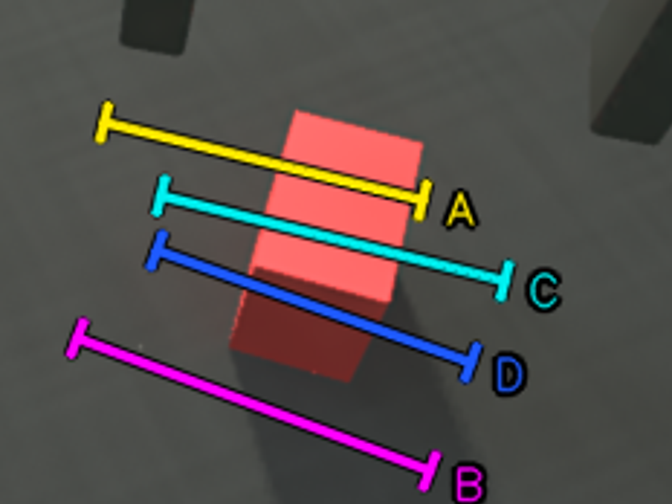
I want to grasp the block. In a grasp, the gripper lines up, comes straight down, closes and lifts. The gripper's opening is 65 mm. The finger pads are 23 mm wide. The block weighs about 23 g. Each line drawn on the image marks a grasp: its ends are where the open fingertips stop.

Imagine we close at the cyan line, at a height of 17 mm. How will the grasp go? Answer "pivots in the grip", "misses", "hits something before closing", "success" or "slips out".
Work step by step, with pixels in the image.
Open fingertips: (160, 195) and (504, 280)
Way in: clear.
The fingers overlap it by 15 mm from their tips.
Width at the pads: 23 mm
Once gripped, the pads press on it head-on.
Weight: about 23 g
Center of mass: (322, 248), 2 mm horizontally from the middle of where it's gripped
The pads can hold that.
Answer: success
